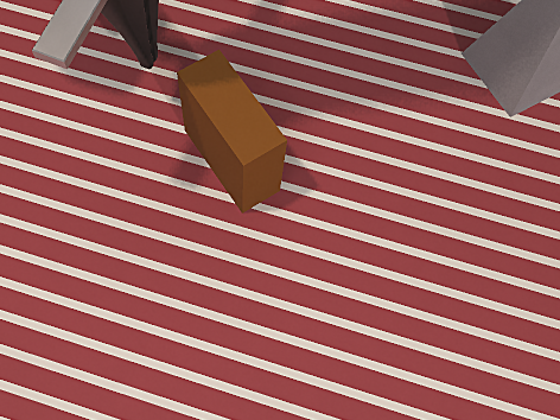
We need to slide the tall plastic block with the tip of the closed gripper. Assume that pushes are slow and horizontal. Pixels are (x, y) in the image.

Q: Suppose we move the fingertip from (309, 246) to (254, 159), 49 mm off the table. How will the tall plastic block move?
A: It slides along with almost no turn.
